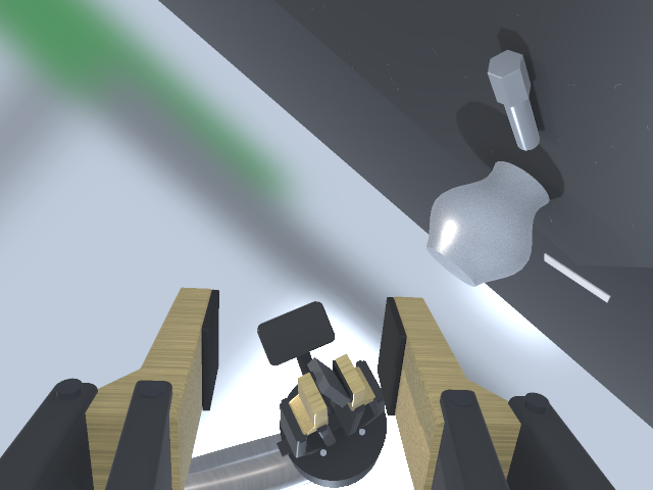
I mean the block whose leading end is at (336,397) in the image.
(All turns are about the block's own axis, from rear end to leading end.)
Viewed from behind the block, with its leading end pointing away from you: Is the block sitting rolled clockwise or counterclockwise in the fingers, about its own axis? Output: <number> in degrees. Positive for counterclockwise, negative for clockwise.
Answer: -25
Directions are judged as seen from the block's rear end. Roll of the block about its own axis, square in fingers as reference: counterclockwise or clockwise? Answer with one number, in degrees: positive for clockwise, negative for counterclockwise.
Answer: 25
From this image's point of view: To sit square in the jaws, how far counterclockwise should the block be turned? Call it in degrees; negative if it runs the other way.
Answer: -25
